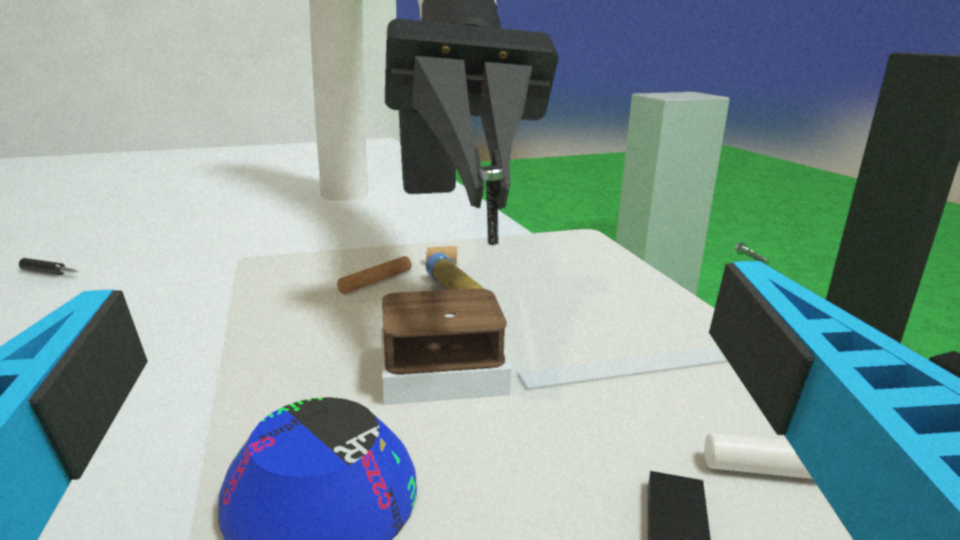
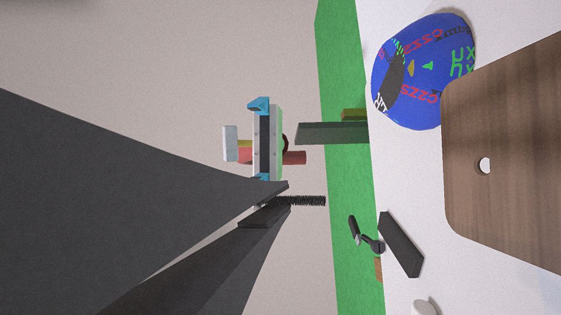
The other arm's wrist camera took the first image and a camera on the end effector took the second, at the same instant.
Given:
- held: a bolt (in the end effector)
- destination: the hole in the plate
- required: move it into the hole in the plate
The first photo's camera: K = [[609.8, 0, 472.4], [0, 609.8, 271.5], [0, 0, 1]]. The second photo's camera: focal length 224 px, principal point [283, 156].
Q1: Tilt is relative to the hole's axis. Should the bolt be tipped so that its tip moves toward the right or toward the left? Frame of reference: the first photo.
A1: Its tip should move toward the left.
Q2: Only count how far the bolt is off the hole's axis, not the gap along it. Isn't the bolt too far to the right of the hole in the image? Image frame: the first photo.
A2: Yes
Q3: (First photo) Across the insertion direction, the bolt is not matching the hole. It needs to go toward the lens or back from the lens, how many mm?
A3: Back from the lens, 30 mm.
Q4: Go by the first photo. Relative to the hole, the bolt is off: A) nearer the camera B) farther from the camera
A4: A
